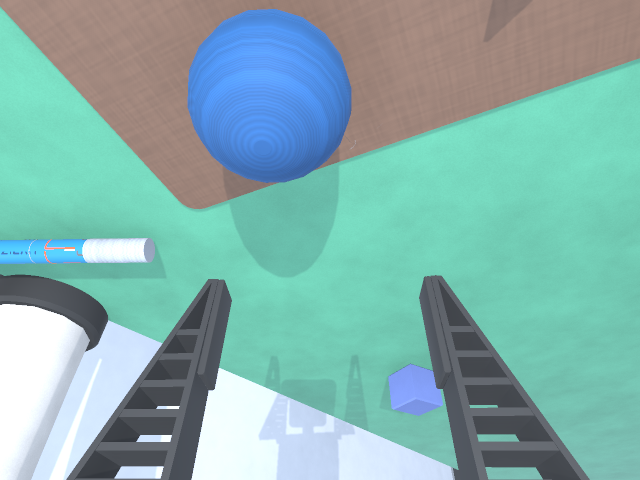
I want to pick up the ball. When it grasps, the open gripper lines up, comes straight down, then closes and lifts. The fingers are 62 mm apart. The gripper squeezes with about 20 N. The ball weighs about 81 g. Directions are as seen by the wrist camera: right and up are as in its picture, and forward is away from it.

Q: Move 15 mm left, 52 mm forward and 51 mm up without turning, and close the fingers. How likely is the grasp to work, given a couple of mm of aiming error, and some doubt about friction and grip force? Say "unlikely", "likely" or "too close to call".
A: unlikely

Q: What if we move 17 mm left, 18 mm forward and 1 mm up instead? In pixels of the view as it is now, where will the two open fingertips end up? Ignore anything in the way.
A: (194, 281) and (362, 278)

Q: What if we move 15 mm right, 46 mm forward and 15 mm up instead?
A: (287, 242) and (428, 239)

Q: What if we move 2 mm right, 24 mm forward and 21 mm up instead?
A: (248, 228) and (410, 224)

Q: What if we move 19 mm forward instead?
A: (240, 284) and (407, 281)

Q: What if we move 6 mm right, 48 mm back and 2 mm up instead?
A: (206, 310) and (516, 305)

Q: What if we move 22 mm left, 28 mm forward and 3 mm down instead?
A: (188, 287) and (345, 284)

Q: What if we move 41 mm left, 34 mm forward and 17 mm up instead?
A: (148, 236) and (299, 233)
